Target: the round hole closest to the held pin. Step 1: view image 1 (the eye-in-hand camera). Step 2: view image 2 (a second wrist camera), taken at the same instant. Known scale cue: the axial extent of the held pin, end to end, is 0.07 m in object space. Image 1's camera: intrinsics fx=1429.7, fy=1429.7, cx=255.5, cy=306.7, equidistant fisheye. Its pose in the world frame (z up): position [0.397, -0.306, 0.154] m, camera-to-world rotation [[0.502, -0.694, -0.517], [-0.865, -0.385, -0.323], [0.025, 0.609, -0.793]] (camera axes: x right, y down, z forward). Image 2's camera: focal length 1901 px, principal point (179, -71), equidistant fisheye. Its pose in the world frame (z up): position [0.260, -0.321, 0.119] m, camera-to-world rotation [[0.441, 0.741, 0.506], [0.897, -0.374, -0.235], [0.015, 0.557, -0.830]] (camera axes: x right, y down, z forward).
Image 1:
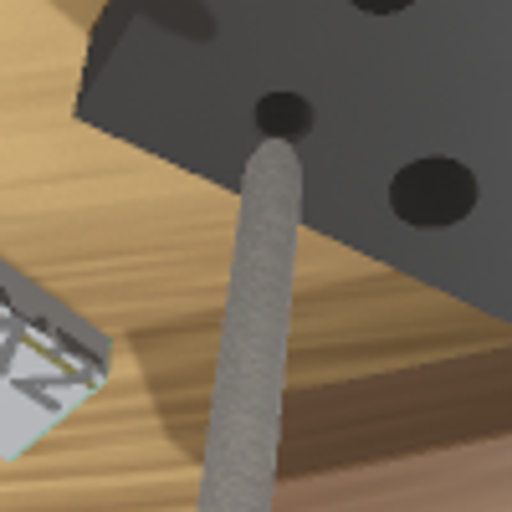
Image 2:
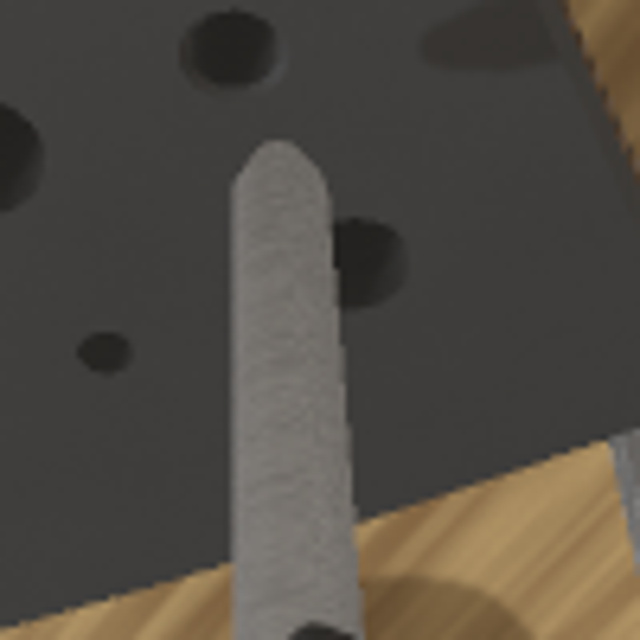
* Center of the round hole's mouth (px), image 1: (281, 117)
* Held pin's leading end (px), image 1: (276, 152)
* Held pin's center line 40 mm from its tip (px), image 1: (241, 451)
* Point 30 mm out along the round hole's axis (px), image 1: (280, 298)
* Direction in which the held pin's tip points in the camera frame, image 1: [0.08, -0.69, 0.72]
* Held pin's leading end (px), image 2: (278, 165)
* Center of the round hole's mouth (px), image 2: (234, 54)
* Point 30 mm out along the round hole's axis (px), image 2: (234, 357)
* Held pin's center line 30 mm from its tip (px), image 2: (292, 486)
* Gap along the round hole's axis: 10.7 mm
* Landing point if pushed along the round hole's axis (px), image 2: (275, 70)
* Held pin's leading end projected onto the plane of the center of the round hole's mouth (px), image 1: (276, 94)

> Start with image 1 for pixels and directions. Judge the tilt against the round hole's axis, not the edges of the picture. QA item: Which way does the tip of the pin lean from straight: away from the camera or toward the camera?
The tip leans 2.3° toward the camera.

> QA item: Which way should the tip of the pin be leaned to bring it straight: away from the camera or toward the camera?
The tip should be leaned 2.3° away from the camera.

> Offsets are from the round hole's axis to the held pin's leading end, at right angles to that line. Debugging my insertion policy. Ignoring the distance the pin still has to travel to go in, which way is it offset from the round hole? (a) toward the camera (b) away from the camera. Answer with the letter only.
a

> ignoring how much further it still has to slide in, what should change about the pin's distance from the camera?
make it farther

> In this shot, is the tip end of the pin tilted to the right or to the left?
It's tilted to the right.
